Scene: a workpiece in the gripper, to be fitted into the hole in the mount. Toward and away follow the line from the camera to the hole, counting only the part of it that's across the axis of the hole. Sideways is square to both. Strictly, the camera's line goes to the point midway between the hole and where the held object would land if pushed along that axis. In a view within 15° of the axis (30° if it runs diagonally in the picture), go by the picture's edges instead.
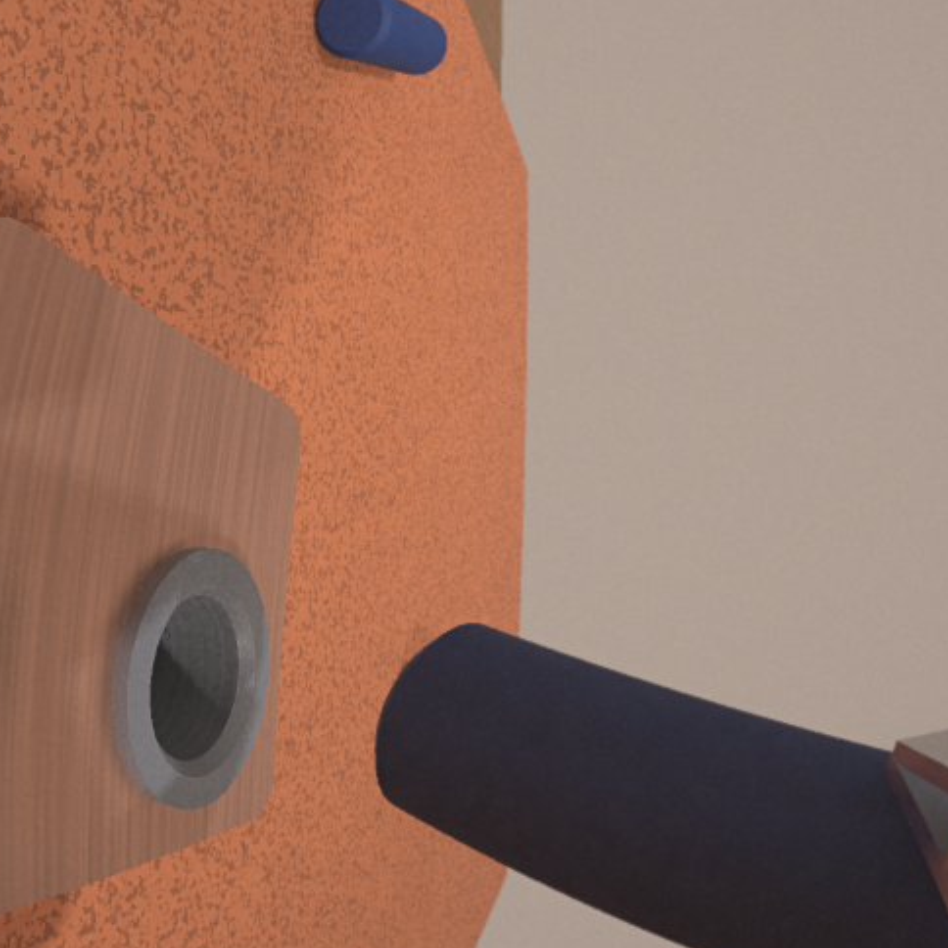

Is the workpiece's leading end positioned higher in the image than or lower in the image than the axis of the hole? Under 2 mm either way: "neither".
neither
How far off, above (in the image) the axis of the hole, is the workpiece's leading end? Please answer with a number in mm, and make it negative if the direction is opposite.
0.1
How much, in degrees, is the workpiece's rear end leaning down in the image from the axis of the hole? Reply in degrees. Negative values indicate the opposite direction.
17.0
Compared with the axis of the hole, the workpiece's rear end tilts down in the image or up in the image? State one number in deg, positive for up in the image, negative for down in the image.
-17.0
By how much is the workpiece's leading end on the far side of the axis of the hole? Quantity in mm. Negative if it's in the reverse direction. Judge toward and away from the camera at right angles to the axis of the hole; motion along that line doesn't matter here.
-11.5
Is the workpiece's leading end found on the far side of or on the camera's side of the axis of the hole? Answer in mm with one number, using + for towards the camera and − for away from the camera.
11.5
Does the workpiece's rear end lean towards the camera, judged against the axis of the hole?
Yes
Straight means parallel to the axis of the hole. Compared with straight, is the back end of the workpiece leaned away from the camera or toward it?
Toward the camera
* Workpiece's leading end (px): (433, 712)
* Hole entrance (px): (208, 680)
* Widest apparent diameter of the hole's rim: 168 px
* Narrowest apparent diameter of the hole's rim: 88 px
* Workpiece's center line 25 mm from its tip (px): (630, 797)
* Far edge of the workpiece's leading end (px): (472, 723)
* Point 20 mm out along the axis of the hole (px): (336, 701)
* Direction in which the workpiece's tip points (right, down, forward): [-0.78, -0.13, 0.61]
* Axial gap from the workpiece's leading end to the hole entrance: 36.3 mm
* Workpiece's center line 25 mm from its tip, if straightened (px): (657, 725)
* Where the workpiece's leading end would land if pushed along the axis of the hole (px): (164, 672)
